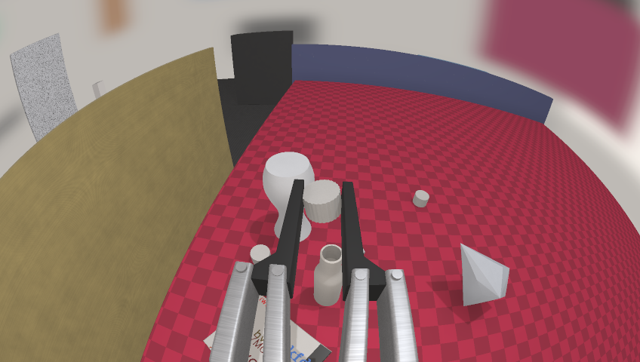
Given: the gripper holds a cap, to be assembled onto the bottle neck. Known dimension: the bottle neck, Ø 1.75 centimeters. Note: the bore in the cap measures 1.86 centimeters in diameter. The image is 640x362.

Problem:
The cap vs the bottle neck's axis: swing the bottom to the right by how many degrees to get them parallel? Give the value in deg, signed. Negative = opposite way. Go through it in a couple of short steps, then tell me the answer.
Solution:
Bottom at (324, 209)
10 mm back along its center line: (321, 197)
If it were straight, that would be at (324, 197)
The difference has a component of 3.0 px to the left
At about 1.74 px/mm, that's 3.0 / 1.74 = 1.7 mm
Its back end leans asin(1.7 / 10) = 10° that way, so its bottom points to the right
Answer: -10

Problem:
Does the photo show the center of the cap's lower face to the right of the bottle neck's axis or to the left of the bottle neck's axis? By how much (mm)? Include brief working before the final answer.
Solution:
Bottom at (324, 209), bottle neck at (331, 253)
Gap along the axis ≈ 46.0 mm
Pushed straight on, it lands at (321, 251)
Its miss has a component of 10.2 px to the left
Scale that way ≈ 1.34 px/mm
Offset = 10.2 / 1.34 = 7.6 mm
Answer: Left, 7.6 mm

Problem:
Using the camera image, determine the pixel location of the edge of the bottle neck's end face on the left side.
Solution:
(320, 252)

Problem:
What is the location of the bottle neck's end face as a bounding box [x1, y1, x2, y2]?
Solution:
[320, 243, 343, 263]

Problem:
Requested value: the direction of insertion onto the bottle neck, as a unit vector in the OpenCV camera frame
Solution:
[-0.03, 0.77, 0.63]

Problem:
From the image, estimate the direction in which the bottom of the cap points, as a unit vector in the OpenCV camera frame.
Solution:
[0.14, 0.80, 0.58]

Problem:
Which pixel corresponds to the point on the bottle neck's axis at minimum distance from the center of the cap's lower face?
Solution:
(336, 211)
